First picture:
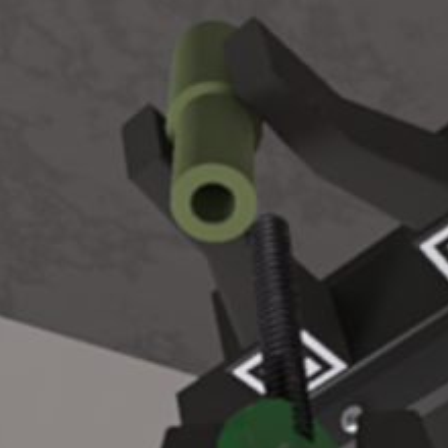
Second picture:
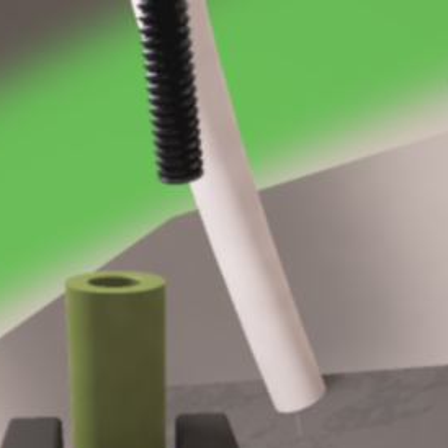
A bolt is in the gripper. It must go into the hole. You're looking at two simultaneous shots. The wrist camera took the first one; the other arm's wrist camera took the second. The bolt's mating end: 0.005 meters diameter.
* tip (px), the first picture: (269, 227)
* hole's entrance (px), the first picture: (213, 203)
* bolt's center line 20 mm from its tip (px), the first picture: (283, 361)
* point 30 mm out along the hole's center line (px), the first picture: (211, 341)
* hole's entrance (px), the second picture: (115, 281)
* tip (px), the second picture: (181, 176)
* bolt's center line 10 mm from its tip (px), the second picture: (170, 73)
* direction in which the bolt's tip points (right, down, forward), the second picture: [0.12, 0.80, 0.58]
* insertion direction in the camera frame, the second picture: [0.00, 0.93, 0.38]
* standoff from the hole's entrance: 11.2 mm
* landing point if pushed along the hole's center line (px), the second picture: (180, 284)
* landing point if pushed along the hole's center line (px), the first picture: (266, 183)
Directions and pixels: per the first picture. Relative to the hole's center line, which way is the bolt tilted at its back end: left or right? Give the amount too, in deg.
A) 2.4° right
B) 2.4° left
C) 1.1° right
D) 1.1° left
A
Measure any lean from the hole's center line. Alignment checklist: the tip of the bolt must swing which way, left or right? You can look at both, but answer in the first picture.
right
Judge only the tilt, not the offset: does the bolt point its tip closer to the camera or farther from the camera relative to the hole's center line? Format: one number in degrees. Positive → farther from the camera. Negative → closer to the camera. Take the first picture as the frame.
-15.2
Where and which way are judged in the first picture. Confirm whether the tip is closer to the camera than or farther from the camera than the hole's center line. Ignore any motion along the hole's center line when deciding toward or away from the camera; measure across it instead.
closer
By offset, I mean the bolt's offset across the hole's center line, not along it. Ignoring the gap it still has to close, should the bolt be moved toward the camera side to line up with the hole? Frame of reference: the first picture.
No
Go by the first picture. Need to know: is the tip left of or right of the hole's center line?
right
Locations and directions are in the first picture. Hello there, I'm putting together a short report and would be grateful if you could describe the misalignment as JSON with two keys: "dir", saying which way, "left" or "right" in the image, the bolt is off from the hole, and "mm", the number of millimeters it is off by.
{"dir": "right", "mm": 6.8}
